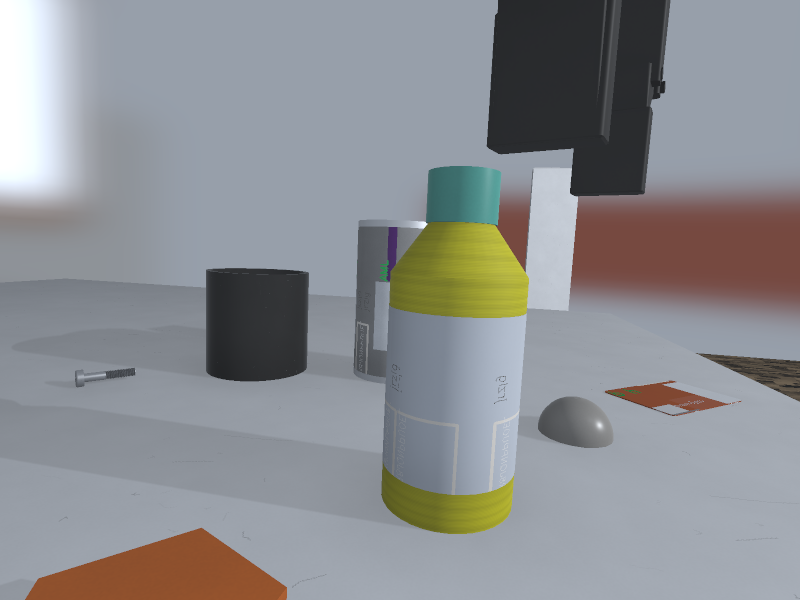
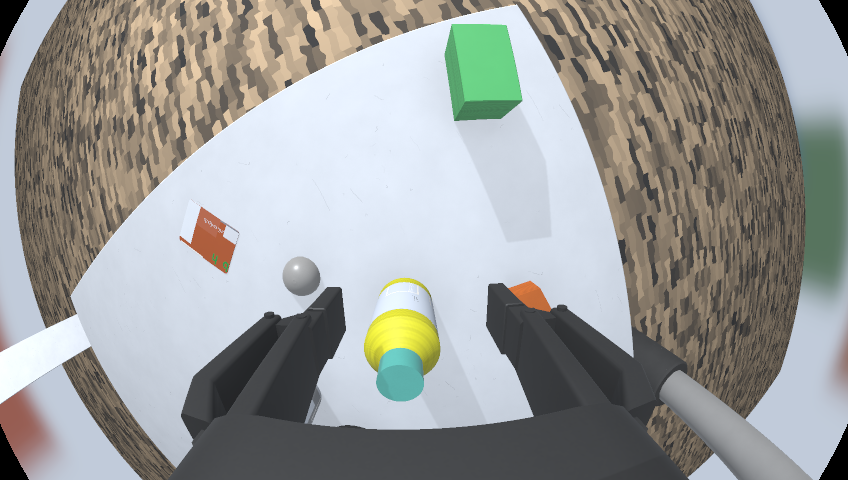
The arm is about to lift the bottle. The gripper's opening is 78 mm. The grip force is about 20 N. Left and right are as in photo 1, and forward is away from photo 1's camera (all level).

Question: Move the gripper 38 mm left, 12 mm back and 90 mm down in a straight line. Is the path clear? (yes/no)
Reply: no
